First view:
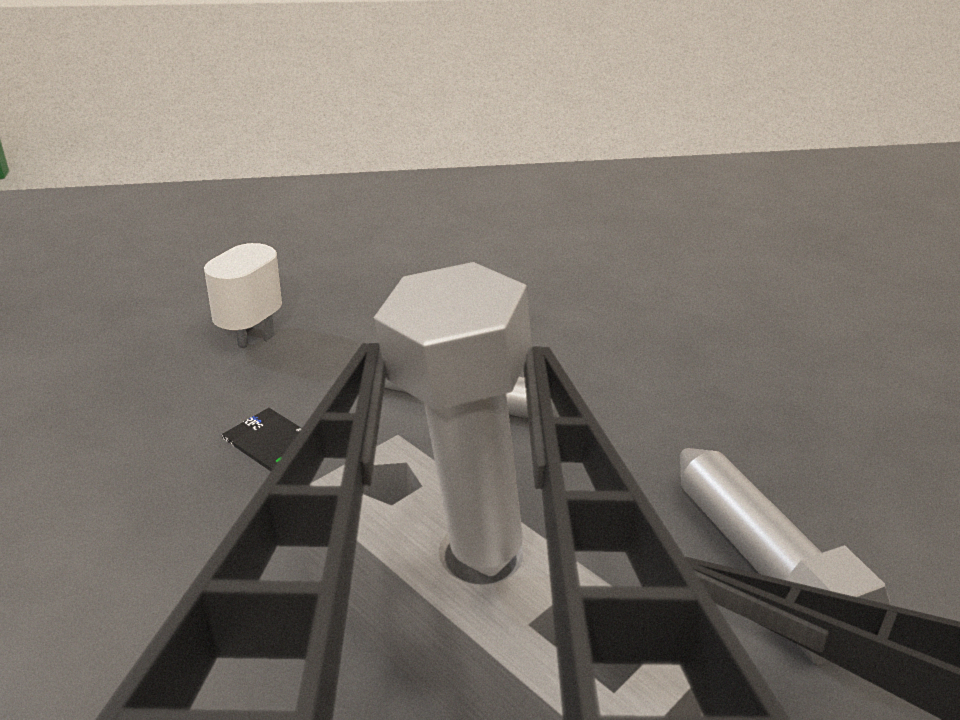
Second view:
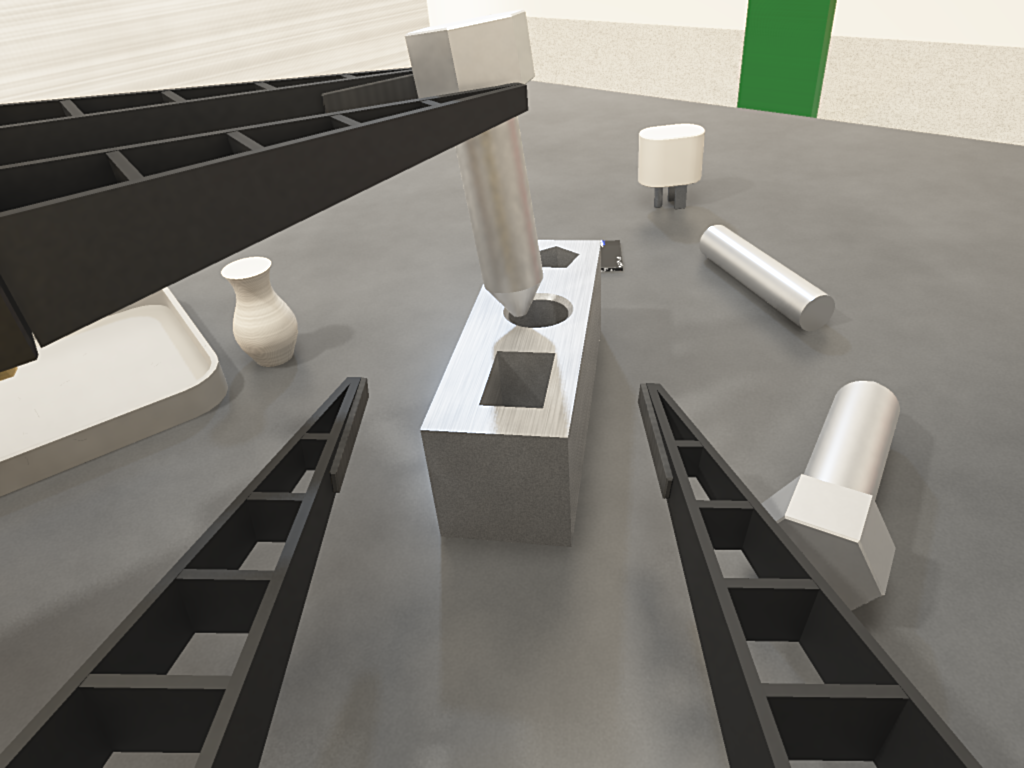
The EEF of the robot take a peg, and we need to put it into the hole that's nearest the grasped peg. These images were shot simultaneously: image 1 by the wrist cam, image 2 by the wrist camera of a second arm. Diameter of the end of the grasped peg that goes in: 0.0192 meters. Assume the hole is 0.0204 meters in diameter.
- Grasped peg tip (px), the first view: (490, 569)
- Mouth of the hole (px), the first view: (480, 552)
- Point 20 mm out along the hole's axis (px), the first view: (483, 499)
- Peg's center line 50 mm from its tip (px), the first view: (469, 427)
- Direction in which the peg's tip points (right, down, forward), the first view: [0.11, 0.82, 0.56]
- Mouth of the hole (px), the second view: (538, 309)
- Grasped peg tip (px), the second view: (519, 313)
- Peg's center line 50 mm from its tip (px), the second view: (491, 157)
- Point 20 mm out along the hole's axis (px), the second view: (534, 255)
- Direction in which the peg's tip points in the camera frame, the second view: [0.17, 0.86, 0.49]
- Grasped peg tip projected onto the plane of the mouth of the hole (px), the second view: (520, 321)
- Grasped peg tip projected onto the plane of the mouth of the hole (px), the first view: (490, 577)

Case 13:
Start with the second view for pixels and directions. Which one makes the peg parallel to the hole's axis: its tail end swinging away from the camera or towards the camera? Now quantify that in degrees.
Towards, 6 degrees

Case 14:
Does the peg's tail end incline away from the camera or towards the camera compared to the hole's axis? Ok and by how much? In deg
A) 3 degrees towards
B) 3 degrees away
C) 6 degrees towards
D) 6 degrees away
D

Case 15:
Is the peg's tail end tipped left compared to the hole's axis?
Yes

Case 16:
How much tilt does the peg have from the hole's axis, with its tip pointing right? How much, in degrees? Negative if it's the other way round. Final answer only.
+6

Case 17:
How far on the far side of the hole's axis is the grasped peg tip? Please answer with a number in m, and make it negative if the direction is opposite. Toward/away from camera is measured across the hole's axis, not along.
-0.0073

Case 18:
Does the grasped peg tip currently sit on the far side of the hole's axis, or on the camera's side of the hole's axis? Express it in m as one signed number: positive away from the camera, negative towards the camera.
-0.0073

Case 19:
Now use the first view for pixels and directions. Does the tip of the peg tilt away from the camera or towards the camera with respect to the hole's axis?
Away

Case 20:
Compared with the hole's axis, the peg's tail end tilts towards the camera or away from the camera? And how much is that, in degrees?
Towards, 2 degrees

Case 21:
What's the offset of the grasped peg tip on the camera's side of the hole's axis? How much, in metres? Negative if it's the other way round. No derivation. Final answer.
+0.0090

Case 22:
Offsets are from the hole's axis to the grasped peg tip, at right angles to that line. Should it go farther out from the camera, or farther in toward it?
Farther out from the camera, 9.0 mm.
